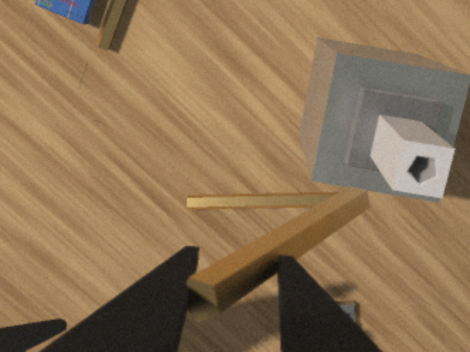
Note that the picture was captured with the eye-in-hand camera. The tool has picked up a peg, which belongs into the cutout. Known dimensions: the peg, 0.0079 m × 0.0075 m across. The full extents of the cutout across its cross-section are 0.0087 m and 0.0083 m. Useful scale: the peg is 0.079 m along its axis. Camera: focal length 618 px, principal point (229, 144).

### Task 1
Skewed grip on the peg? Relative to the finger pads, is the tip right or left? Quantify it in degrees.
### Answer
28° right

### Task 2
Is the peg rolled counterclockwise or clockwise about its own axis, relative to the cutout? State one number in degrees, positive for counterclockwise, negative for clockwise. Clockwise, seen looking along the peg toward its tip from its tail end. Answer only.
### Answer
4

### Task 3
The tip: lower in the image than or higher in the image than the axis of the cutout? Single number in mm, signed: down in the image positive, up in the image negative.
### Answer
4.1

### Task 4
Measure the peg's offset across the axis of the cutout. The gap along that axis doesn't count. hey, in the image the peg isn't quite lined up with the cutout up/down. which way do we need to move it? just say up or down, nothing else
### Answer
up

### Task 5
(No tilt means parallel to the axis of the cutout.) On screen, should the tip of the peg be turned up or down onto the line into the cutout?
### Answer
up

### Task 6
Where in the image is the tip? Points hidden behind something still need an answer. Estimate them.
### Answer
(356, 199)

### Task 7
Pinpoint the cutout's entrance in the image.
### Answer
(423, 169)

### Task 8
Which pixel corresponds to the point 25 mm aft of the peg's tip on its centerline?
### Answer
(322, 221)

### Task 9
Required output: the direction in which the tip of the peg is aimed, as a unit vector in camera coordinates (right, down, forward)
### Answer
[0.51, -0.13, 0.85]

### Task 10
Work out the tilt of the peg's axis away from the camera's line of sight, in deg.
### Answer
23

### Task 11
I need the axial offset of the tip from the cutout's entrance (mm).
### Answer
17.0

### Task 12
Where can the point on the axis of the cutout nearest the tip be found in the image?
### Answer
(439, 186)

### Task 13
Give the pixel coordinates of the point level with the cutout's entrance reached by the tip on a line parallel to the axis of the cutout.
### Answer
(348, 181)
